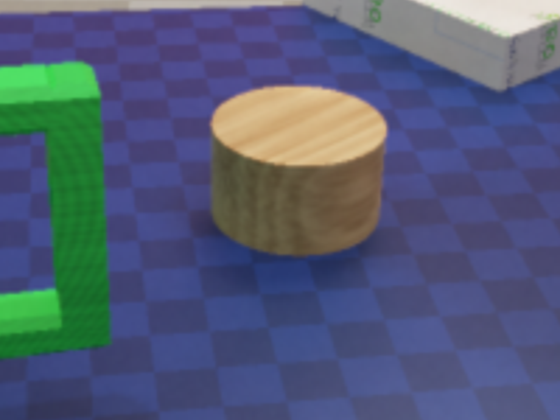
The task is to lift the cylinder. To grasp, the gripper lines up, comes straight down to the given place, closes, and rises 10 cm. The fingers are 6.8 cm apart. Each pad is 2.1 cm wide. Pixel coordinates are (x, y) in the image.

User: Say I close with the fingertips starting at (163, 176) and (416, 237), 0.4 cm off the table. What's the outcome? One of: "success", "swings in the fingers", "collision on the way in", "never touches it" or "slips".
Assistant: success
